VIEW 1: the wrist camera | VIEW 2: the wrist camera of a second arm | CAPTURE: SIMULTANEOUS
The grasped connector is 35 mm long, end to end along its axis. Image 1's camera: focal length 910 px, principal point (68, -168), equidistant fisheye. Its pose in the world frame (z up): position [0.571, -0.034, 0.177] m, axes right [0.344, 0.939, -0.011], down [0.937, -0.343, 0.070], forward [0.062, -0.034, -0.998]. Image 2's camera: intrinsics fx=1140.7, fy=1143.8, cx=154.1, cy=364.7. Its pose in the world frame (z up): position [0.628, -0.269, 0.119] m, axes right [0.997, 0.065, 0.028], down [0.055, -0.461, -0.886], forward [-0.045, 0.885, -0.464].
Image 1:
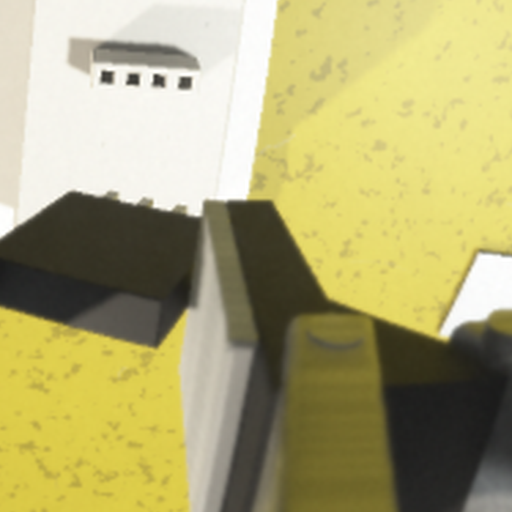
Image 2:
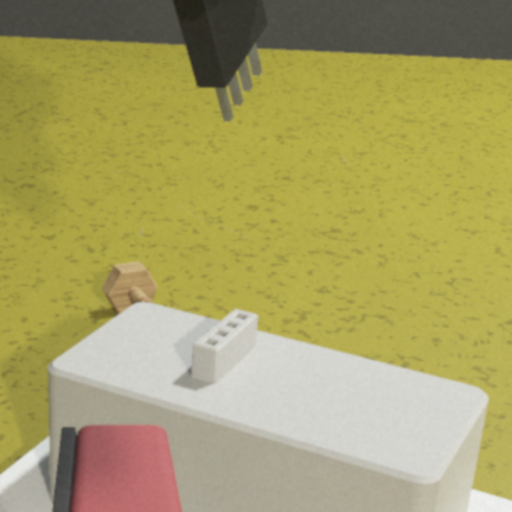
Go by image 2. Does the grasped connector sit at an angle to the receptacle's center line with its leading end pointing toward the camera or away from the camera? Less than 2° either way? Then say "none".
Away
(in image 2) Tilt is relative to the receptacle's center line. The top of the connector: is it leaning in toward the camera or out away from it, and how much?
In toward the camera, 18.9 degrees
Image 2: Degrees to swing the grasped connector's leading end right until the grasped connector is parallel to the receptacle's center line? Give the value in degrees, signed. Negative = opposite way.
-15.3
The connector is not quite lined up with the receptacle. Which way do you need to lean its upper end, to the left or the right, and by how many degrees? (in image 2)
To the right, 15.3°
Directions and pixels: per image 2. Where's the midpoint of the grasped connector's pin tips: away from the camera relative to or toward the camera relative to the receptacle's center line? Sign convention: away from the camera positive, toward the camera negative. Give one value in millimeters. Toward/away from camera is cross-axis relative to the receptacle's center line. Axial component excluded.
-1.3
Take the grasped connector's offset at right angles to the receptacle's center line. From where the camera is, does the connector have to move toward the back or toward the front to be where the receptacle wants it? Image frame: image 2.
back
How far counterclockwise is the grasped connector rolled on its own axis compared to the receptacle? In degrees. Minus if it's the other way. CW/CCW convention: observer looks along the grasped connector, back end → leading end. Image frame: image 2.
1.1
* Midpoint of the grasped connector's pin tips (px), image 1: (164, 206)
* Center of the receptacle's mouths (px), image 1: (146, 80)
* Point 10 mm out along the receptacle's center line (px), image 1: (150, 98)
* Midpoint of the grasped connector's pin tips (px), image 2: (243, 95)
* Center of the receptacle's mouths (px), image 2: (226, 328)
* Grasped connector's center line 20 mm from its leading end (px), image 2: (220, 5)
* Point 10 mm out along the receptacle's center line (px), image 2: (228, 286)
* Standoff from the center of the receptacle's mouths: 51.7 mm
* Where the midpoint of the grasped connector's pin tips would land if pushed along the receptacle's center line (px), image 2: (228, 330)
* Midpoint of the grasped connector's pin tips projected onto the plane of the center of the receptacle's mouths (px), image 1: (141, 84)
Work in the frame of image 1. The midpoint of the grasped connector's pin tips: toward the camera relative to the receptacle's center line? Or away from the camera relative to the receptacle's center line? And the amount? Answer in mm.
Away, 0.6 mm
